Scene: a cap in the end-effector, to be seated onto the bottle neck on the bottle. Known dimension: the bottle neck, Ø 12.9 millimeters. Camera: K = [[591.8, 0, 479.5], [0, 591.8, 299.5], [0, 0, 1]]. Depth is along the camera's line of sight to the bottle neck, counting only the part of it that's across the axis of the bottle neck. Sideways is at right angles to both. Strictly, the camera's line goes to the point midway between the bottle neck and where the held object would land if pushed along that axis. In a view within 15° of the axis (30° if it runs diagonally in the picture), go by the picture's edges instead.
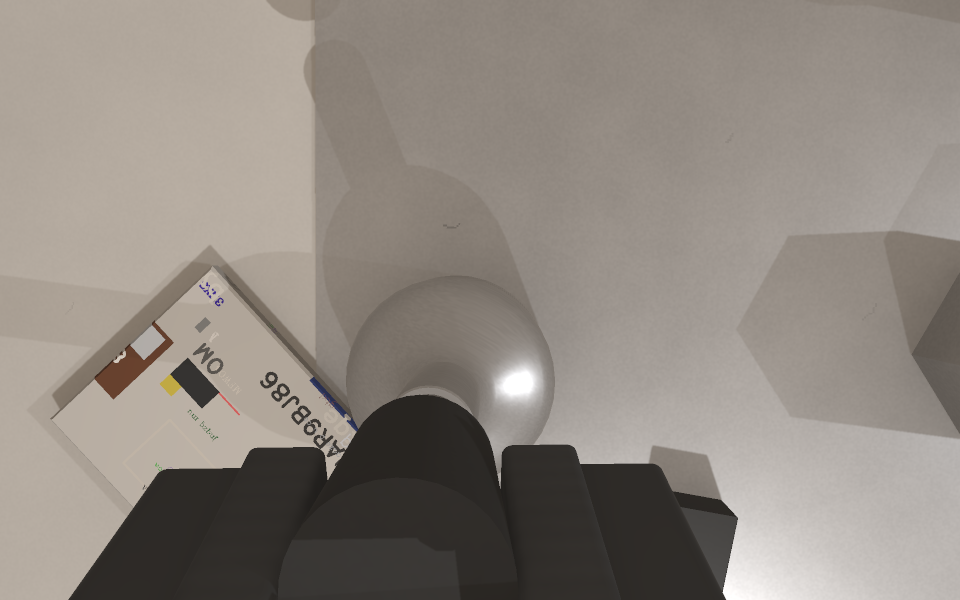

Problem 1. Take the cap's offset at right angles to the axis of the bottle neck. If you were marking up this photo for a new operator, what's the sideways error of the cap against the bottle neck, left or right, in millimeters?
Right, 0.7 mm

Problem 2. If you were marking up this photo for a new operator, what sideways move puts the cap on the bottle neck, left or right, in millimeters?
Left, 0.7 mm

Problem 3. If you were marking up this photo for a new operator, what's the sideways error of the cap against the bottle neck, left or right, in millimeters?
Right, 0.7 mm

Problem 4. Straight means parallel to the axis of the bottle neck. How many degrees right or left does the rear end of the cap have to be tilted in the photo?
4° left.

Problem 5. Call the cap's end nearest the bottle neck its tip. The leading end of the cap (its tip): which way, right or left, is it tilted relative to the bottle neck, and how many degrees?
Left, 4°

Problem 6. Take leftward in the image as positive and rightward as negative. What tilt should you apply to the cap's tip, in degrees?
-4°

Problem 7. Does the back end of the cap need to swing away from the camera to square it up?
Yes

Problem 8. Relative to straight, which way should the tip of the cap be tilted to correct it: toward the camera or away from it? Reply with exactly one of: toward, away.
toward

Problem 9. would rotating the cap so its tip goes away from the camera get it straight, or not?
no
